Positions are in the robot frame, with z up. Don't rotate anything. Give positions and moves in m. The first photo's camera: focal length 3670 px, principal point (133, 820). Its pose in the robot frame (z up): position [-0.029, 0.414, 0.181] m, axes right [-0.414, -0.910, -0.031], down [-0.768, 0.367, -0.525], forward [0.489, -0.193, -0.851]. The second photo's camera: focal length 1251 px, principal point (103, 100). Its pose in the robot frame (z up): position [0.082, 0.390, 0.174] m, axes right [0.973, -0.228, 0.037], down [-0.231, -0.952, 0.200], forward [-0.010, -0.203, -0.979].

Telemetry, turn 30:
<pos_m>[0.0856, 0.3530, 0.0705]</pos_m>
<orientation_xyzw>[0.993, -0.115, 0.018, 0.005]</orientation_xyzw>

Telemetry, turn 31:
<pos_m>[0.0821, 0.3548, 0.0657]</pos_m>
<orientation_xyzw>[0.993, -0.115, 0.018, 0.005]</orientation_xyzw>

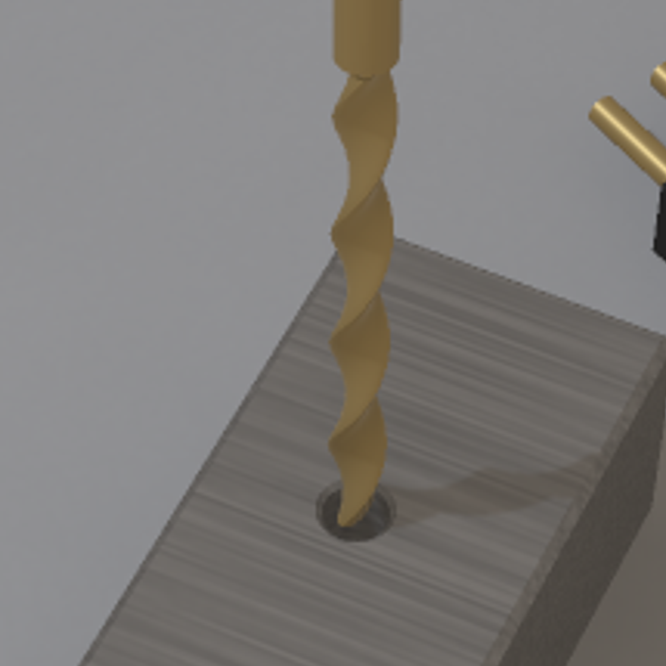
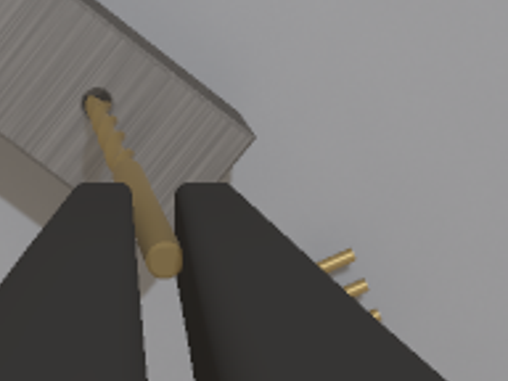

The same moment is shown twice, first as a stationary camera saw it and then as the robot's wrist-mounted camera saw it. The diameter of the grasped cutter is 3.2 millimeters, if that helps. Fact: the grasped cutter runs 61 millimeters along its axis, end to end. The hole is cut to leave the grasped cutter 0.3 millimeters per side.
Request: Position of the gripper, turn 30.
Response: [0.0856, 0.3530, 0.0705]
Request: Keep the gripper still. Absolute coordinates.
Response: [0.0821, 0.3548, 0.0657]
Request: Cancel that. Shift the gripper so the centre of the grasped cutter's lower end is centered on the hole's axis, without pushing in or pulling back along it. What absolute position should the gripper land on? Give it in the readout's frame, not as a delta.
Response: [0.0821, 0.3548, 0.0657]
